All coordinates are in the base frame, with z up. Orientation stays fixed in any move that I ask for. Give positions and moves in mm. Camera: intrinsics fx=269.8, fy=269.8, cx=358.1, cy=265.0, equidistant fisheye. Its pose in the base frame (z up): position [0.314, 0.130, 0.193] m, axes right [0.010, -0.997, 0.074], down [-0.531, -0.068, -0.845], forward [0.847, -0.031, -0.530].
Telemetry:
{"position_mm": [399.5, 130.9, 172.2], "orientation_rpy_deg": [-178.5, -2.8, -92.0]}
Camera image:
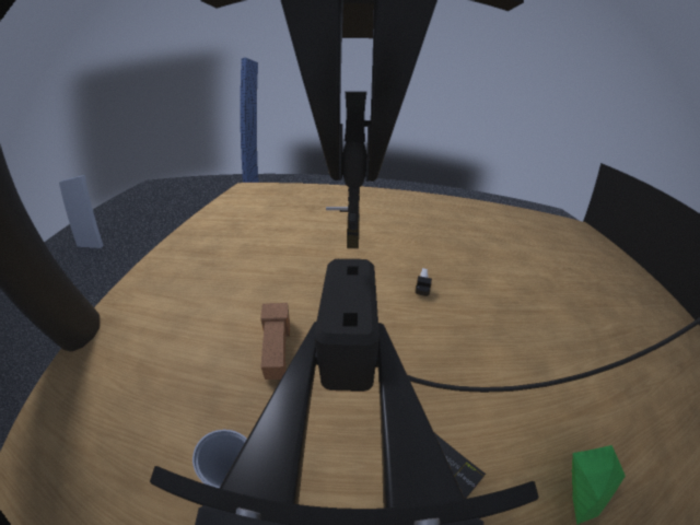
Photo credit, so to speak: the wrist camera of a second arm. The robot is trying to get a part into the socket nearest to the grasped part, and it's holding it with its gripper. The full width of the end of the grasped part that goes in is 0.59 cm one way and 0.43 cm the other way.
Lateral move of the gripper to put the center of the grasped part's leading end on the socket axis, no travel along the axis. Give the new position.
[399.6, 130.9, 172.2]
